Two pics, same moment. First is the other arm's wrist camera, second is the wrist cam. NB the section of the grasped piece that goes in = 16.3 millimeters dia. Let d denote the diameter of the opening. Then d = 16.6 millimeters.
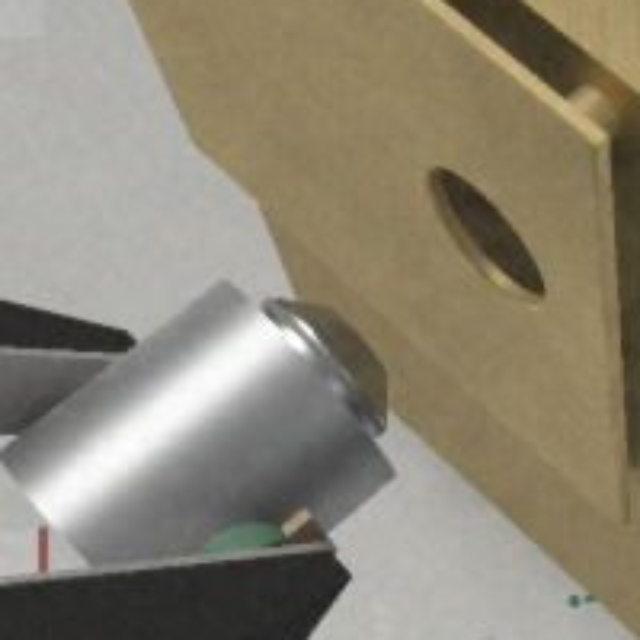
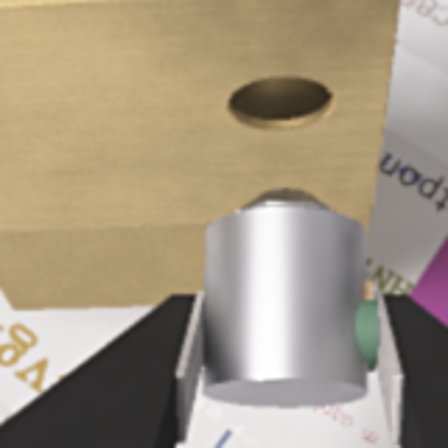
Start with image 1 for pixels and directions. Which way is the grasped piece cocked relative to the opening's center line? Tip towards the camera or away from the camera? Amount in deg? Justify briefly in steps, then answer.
If it were straight, the grasped piece would be seen about 77° from end-on
It's seen about 83° from end-on
Its rear end leans 83 - 77 = 6° away from the camera, so its tip points towards the camera
=> Towards, 6°
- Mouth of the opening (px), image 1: (485, 239)
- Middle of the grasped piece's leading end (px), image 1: (357, 341)
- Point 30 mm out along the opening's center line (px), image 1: (244, 432)
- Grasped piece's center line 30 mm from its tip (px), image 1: (99, 550)
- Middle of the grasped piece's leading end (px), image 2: (286, 197)
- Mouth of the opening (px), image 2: (281, 104)
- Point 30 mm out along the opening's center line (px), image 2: (290, 281)
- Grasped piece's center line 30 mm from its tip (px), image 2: (284, 391)
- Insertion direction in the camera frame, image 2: [-0.01, -0.89, 0.45]
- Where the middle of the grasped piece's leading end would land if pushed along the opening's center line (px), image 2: (281, 104)
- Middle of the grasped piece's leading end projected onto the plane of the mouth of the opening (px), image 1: (485, 239)
